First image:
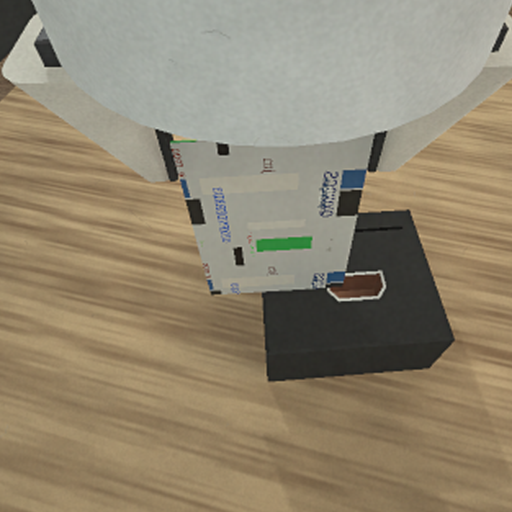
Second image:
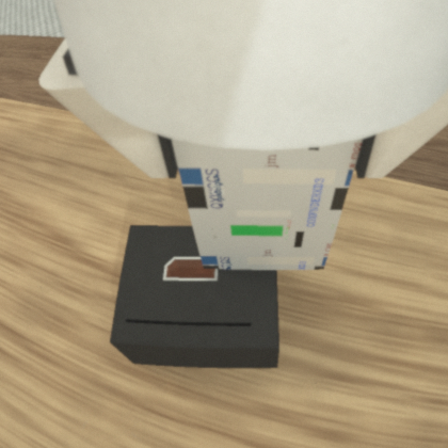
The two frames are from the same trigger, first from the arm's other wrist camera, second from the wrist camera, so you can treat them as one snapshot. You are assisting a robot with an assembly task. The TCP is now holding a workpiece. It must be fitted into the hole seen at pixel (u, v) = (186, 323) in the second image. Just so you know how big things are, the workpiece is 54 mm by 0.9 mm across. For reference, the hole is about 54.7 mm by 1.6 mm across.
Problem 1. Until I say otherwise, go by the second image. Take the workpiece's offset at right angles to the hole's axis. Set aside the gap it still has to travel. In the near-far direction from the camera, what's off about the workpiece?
It's too far from the camera.
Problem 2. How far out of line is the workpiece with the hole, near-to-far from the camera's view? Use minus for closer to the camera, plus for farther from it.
+18.2 mm
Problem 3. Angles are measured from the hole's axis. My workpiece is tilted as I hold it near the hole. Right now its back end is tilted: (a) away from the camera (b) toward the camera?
b
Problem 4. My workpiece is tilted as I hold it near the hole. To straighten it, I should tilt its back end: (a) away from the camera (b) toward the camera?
a
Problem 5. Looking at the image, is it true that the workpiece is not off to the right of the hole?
No
